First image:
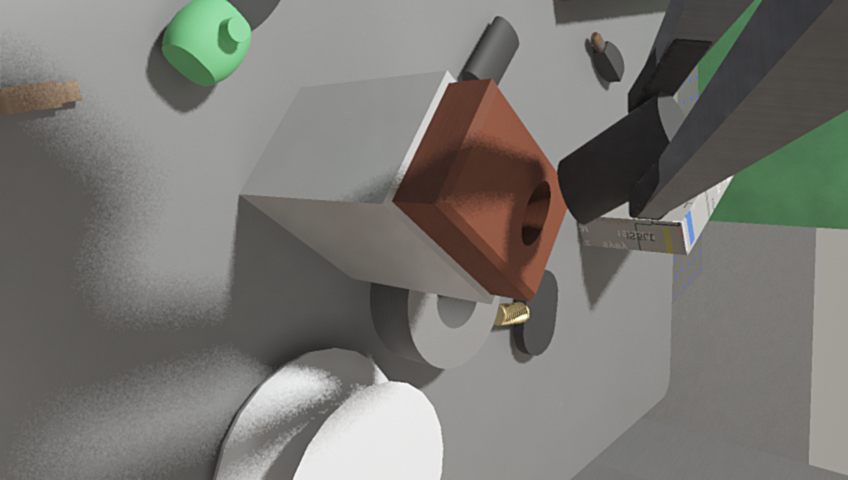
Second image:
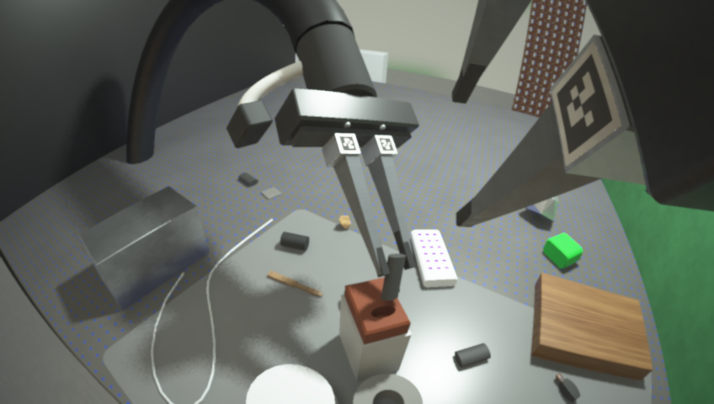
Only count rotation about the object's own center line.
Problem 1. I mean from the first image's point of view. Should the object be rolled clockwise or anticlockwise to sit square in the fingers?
clockwise
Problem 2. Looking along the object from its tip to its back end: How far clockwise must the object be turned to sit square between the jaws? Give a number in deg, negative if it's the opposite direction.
-14
